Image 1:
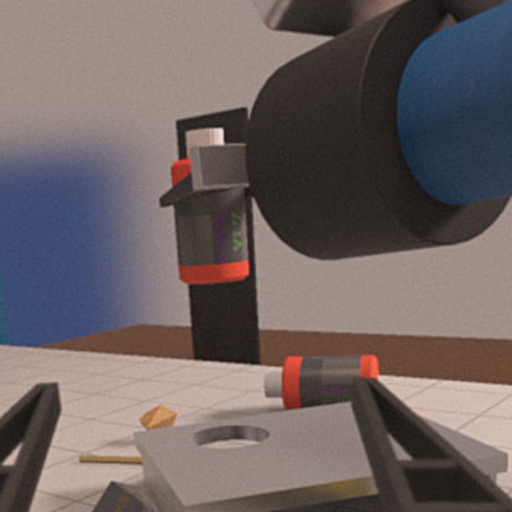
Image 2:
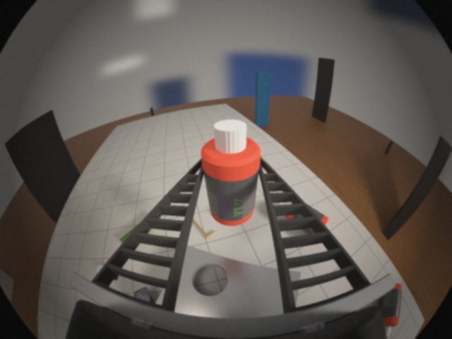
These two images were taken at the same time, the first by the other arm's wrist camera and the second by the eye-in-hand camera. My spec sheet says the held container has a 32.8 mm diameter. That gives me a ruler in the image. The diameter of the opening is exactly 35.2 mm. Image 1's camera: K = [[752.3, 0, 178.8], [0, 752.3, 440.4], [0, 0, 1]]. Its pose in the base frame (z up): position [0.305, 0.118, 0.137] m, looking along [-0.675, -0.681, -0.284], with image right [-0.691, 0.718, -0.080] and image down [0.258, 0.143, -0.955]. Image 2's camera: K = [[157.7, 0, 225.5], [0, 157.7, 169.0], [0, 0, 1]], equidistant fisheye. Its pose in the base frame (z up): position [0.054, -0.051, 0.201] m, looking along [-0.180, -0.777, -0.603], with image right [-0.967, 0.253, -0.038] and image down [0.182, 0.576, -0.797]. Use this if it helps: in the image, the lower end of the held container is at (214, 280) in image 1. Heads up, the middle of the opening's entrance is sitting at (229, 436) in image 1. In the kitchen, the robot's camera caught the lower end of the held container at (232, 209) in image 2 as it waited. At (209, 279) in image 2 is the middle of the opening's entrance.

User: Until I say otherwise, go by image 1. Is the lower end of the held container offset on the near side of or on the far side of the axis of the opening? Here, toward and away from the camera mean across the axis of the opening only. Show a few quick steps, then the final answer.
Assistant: Image 1: bottom at (214, 280), opening at (229, 436)
Image 2: bottom at (232, 209), opening at (209, 279)
Let g be the gap along the axis, d the offset away from image 1's camera, and s the offset to the right in image 1
s ≈ -2.5 mm
In image 1 it looks 73.9 mm out along the axis: 0.96 g + 0.28 d = 73.9
In image 2 it looks 39.3 mm across the axis (right is positive): 0.91 d + 0.42 s = 39.3
Solving: g = 64.0 mm, d = 44.3 mm
=> far side
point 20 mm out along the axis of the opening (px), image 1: (226, 391)
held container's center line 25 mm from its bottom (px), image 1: (210, 225)
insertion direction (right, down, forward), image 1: [0.08, 0.96, 0.28]
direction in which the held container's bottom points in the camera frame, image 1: [0.08, 0.96, 0.28]
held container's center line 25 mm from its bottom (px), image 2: (231, 185)
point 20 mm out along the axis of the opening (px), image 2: (206, 274)
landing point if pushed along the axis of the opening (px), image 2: (232, 245)
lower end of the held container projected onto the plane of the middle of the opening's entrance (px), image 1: (222, 411)

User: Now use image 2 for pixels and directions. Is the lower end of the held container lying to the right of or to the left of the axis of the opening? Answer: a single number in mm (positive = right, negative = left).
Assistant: 29.5

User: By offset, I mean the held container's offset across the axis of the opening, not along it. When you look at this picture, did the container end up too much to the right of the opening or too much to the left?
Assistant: right
